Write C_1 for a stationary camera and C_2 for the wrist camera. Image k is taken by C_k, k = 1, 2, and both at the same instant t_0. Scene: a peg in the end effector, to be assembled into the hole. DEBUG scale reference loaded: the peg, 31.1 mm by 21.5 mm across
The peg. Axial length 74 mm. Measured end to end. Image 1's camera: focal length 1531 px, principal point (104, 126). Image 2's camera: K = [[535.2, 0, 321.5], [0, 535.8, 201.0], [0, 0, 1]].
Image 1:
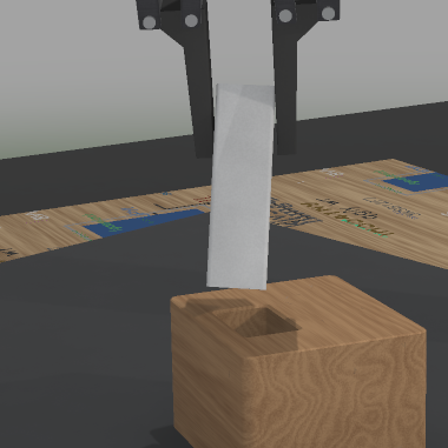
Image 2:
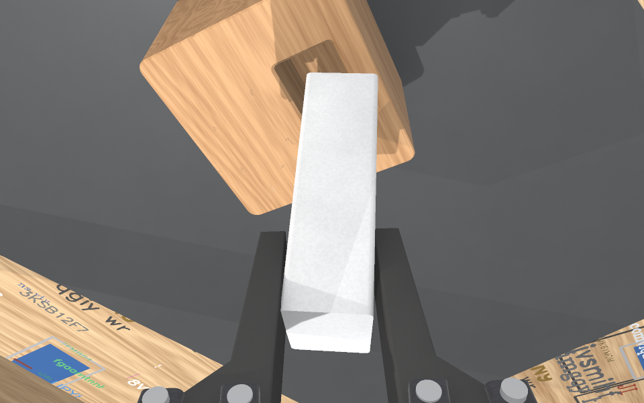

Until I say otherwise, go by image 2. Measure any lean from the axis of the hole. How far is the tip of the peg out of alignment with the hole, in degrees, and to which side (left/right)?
2.9 degrees, right

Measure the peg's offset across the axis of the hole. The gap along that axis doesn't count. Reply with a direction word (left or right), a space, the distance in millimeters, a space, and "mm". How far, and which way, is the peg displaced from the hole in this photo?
right 6.8 mm

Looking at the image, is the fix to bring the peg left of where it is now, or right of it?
The fix is to bring it left.

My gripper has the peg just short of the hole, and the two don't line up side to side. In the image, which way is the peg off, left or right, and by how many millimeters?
Right, 6.8 mm

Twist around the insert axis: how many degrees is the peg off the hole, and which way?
24.3°, clockwise

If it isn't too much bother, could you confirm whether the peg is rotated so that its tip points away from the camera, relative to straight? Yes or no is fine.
No

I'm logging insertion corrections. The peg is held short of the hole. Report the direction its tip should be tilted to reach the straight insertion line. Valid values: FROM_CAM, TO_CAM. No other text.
FROM_CAM

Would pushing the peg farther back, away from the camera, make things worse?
No

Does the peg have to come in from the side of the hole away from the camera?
No
